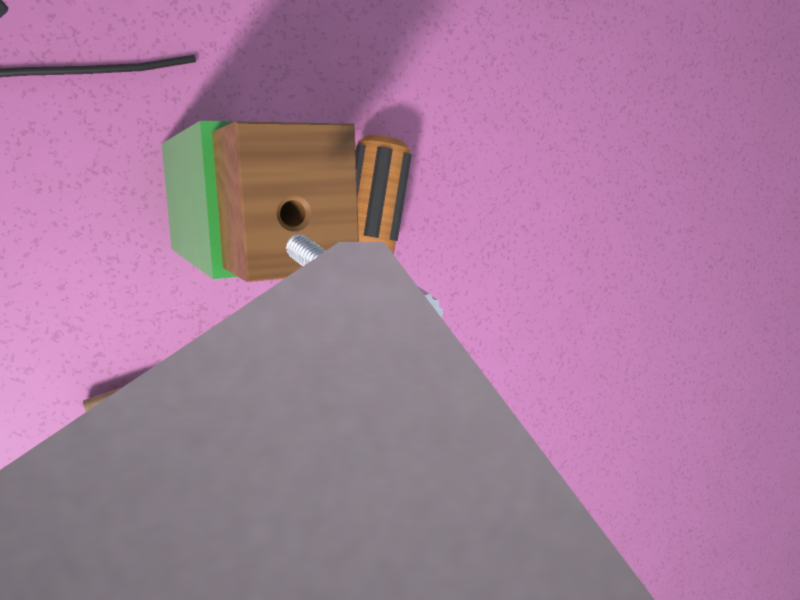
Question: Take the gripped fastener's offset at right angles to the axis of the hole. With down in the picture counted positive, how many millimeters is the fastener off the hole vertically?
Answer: 6.4 mm
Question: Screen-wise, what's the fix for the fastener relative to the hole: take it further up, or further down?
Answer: Take it further up on the screen.
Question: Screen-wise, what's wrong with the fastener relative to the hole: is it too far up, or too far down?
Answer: It's too far down on the screen.
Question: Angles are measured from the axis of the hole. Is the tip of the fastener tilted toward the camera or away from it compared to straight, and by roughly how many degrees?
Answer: Toward the camera, 10°
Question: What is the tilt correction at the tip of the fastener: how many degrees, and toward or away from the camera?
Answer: 10° away from the camera
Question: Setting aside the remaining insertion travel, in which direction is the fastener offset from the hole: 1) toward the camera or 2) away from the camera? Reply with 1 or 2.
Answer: 1
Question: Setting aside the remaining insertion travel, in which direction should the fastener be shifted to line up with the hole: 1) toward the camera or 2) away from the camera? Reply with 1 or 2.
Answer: 2
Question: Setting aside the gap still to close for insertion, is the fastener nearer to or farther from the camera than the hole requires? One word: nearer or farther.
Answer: nearer
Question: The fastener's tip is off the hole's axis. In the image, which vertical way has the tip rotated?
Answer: Up
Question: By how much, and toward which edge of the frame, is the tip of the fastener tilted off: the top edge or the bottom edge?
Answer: 12° toward the top edge
